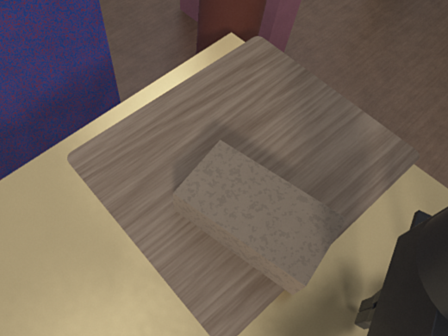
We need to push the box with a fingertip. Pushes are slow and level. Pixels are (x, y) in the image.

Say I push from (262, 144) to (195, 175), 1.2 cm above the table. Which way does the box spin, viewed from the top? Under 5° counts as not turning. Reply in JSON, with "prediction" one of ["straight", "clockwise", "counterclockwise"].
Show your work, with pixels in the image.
In the image, it goes mostly left.
The center of mass is at (254, 213).
The push's line passes above the center of mass.
Pushing left, above the center of mass, turns it counterclockwise.
Answer: {"prediction": "counterclockwise"}
